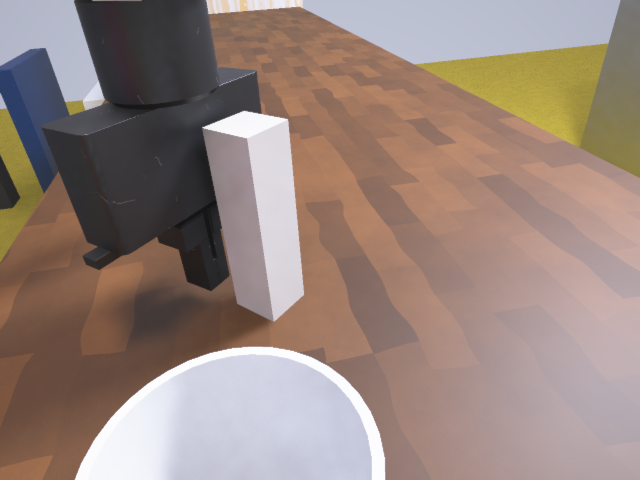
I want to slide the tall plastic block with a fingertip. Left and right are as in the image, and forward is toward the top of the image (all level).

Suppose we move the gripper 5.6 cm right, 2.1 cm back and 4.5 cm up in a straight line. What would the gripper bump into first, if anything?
The tall plastic block
